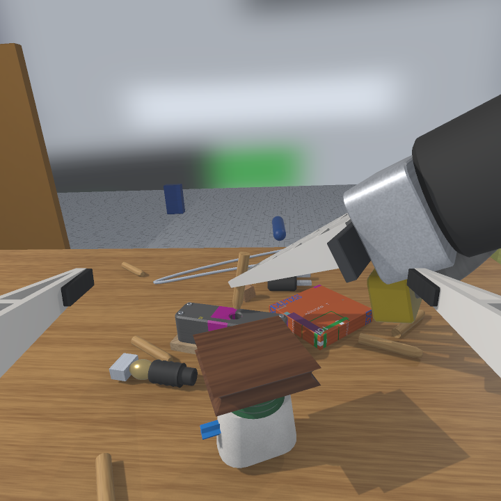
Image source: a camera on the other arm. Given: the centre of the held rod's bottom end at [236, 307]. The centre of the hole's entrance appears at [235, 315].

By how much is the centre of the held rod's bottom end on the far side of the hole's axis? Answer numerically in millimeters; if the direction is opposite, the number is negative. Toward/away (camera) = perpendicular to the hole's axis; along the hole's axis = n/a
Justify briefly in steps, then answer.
Leading end at [236, 307], hole at [235, 315]
Gap along the axis ≈ 4.4 mm
Pushed straight in, it lands at [237, 312]
Its miss has a component of 3.2 px away from the camera
Scale that way ≈ 0.62 px/mm
Offset = 3.2 / 0.62 = 5.2 mm
So: 5.2
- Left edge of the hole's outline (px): [229, 316]
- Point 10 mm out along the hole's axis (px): [234, 305]
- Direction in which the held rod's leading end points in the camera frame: [-0.14, 0.93, 0.33]
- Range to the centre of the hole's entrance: 30.0 cm
